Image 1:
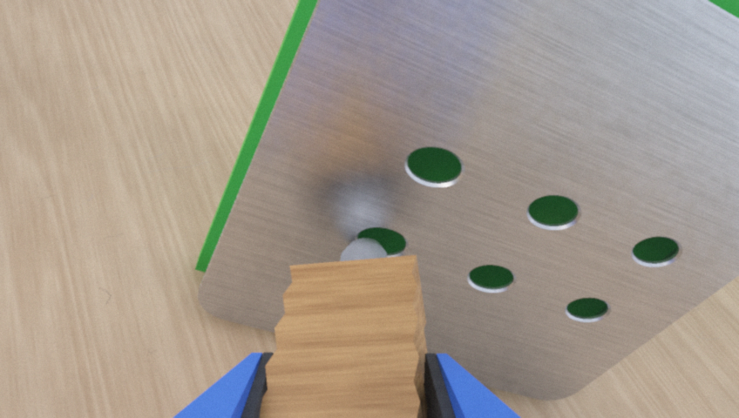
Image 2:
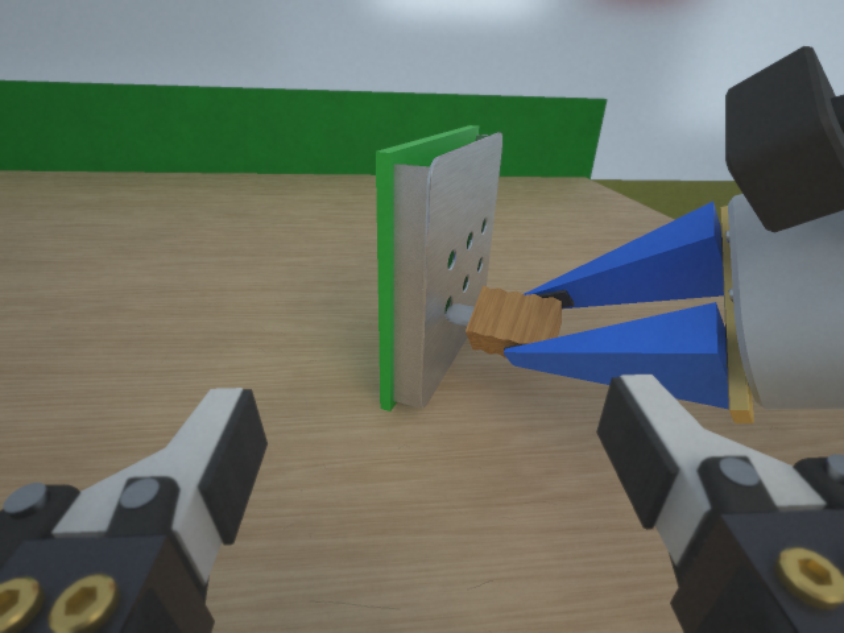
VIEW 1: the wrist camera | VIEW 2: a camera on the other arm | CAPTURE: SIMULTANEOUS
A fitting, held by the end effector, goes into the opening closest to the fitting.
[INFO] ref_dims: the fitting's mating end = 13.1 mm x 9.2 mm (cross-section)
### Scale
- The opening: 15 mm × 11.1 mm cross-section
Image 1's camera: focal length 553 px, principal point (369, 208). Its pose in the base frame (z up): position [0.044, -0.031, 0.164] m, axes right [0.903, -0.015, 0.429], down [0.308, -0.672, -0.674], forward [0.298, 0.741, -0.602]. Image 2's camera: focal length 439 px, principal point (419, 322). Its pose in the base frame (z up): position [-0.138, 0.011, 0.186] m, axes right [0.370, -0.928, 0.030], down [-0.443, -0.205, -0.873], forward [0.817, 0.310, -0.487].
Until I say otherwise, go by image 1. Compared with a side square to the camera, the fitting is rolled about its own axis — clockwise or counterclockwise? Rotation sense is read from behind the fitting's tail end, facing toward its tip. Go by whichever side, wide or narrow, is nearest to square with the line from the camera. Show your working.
Across its tip, its midline runs from (349, 247) to (379, 245)
Square to the camera, that would run from (349, 245) to (379, 247)
So it's rolled about 13° counterclockwise
=> counterclockwise
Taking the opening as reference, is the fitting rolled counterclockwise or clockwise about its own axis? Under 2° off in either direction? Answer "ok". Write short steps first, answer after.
Across its tip, its midline runs from (349, 247) to (379, 245)
Matched to the opening, that would run from (350, 241) to (378, 251)
So it's rolled about 35° counterclockwise
=> counterclockwise
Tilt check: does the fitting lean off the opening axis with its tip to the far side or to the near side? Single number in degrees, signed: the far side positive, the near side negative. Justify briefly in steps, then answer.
If it were straight, the fitting would be seen about 46° from end-on
It's seen about 41° from end-on
Its tail end leans 46 - 41 = 5° to the near side, so its tip points to the far side
=> 5
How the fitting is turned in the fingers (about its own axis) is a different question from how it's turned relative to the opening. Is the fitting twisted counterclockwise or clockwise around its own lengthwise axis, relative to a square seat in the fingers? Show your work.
Across its tip, its midline runs from (349, 247) to (379, 245)
Square in the fingers, that would run from (349, 245) to (380, 247)
So it's rolled about 11° counterclockwise
=> counterclockwise
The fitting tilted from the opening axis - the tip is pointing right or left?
right
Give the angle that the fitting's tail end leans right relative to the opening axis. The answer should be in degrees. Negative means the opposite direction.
-4
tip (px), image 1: (364, 246)
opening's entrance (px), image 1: (382, 243)
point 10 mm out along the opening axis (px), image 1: (383, 269)
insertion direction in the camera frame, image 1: [-0.02, -0.67, 0.74]
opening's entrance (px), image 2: (449, 305)
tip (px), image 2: (448, 312)
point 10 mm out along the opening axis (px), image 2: (464, 308)
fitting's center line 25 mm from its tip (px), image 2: (486, 320)
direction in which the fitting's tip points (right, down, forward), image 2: [-0.89, -0.20, 0.41]
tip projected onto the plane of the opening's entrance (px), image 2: (446, 311)
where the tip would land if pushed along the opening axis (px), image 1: (364, 243)
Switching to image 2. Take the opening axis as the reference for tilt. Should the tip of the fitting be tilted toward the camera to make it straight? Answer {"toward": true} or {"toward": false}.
{"toward": true}
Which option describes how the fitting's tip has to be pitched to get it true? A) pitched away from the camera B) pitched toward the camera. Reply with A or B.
B
